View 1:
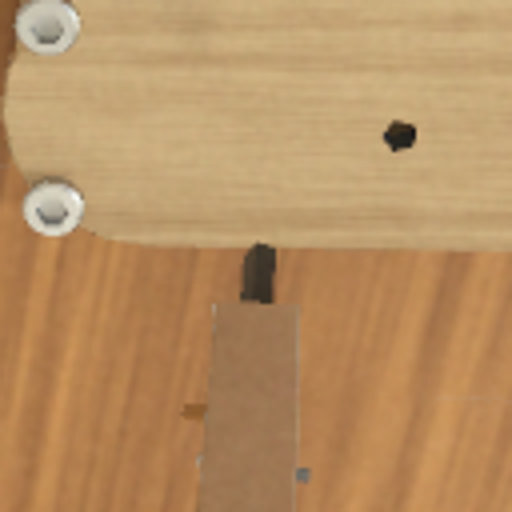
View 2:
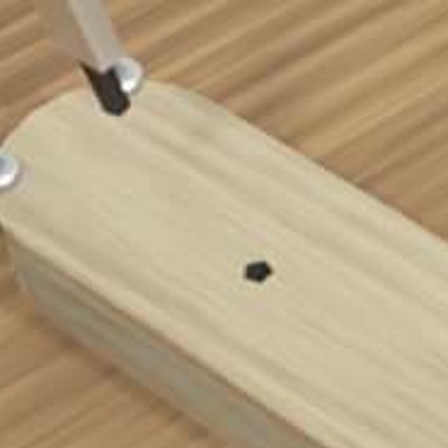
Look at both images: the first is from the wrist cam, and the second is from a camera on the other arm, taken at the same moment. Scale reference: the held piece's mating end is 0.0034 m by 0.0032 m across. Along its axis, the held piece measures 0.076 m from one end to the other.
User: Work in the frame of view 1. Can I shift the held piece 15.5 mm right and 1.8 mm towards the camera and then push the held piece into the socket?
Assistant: No. Tilt the held piece's rear end 3 deg right and 9 deg towards the camera, pivoting on its leading end. Then make that move, and guide it straight in.
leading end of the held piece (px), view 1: (261, 252)
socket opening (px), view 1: (400, 136)
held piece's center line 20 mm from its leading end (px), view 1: (253, 389)
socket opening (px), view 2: (257, 271)
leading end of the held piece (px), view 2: (119, 108)
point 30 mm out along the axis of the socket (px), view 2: (219, 84)
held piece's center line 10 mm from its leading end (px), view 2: (89, 49)
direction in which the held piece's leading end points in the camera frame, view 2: [0.17, 0.47, 0.87]
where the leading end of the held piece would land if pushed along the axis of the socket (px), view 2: (151, 232)
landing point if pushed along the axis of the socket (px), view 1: (261, 162)
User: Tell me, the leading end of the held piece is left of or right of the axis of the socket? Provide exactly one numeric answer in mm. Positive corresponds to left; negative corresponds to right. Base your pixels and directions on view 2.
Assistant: 11.7
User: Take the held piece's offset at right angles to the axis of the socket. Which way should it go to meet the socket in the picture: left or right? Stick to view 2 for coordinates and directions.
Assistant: Right
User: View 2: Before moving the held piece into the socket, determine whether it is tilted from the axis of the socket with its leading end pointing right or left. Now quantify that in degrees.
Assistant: 8 deg right
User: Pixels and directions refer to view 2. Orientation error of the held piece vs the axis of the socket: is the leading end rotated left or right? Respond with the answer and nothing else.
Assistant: right
